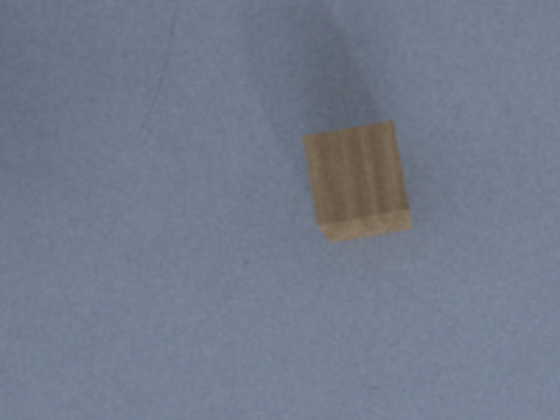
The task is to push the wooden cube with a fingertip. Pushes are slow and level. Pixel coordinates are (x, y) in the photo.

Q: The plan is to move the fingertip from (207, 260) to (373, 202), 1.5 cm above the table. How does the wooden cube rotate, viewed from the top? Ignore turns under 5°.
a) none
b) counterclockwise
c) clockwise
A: b

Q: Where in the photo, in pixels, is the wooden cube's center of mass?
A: (360, 184)

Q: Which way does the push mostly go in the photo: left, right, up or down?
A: right
